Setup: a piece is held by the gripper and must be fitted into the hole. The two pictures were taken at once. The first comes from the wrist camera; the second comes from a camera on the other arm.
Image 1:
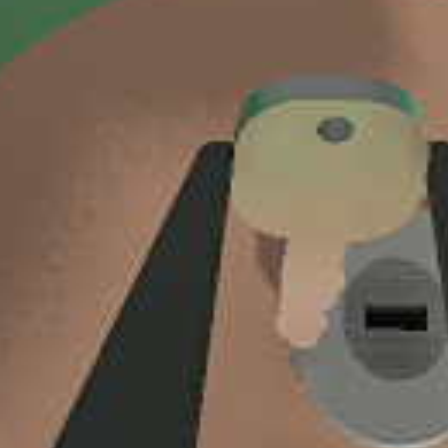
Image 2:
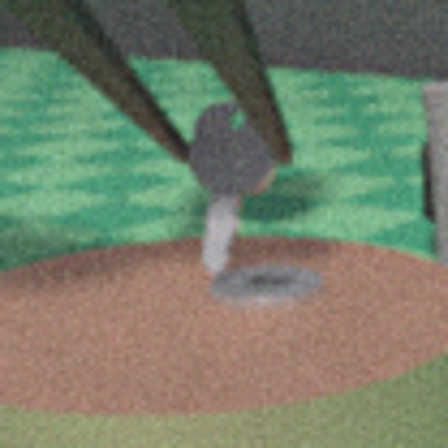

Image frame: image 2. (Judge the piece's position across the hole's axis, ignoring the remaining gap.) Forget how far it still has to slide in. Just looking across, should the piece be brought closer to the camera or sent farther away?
closer
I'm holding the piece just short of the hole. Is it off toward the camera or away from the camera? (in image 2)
It's off away from the camera.
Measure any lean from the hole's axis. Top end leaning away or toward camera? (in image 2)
away
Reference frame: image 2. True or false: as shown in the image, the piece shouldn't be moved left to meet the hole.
True
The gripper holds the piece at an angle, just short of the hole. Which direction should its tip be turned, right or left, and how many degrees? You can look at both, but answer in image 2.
Right, 11 degrees
